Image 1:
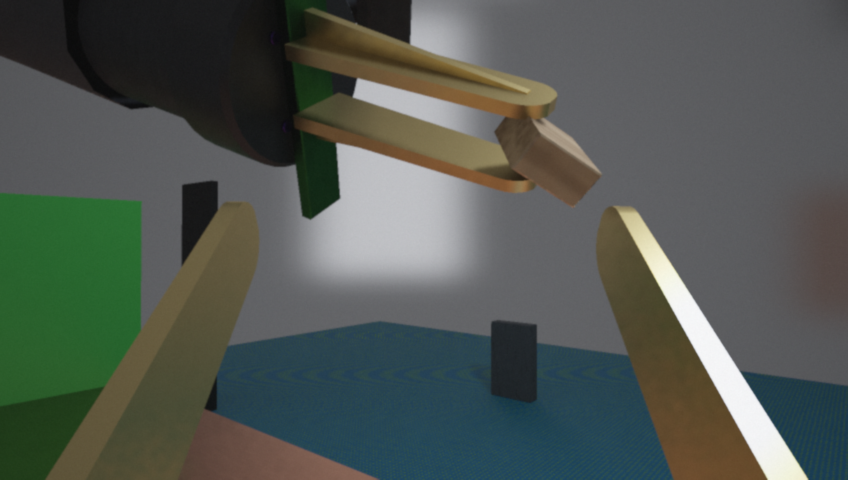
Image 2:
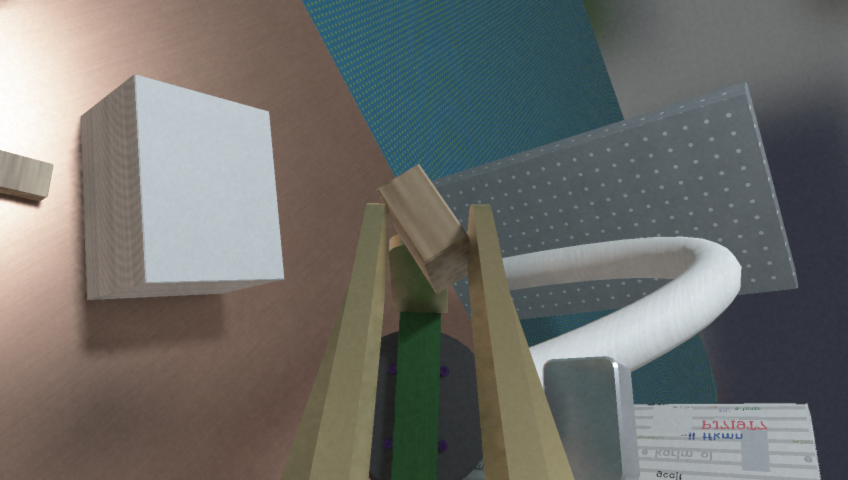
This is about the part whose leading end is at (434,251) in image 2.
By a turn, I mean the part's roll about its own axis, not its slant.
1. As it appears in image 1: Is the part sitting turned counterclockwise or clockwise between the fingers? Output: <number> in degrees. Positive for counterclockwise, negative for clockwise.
-32
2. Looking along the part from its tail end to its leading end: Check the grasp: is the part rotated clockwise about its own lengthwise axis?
No
